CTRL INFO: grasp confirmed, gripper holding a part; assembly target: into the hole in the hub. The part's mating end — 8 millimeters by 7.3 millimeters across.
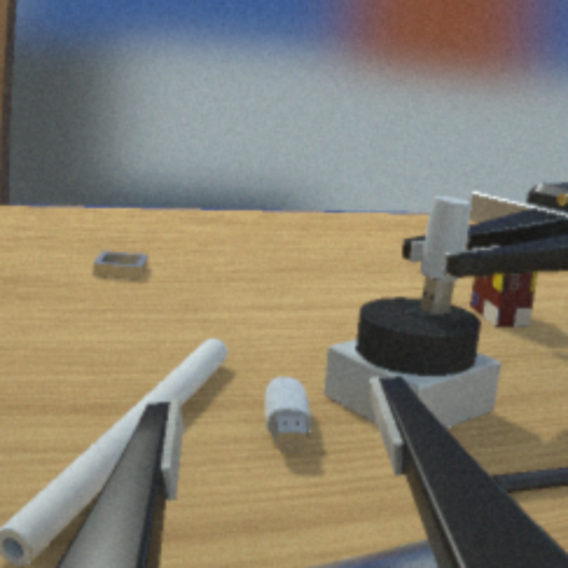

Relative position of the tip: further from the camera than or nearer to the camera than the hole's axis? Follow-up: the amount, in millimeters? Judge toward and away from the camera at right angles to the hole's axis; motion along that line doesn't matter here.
Can't tell exactly from this view: probably between 8.0 mm nearer and 4.0 mm further. A closer look or another angle would help.
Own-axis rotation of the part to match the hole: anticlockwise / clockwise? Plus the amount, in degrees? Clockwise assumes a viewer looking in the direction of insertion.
Hard to tell from this view: somewhere between 6.0 degrees clockwise and 40.0 degrees anticlockwise. I'd look again from closer, or from another side.
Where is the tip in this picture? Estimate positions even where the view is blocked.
[433, 311]
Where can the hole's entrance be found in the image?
[417, 312]
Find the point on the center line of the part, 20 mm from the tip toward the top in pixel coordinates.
[443, 252]
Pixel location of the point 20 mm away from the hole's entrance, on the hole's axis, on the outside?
[424, 254]
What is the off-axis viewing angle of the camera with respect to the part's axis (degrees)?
74.2 degrees
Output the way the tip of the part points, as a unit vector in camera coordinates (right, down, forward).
[-0.13, 0.98, 0.17]
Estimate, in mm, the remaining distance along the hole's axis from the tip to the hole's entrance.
1.8 mm
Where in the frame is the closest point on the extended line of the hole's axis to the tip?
[418, 307]
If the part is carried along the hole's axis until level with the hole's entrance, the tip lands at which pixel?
[432, 316]
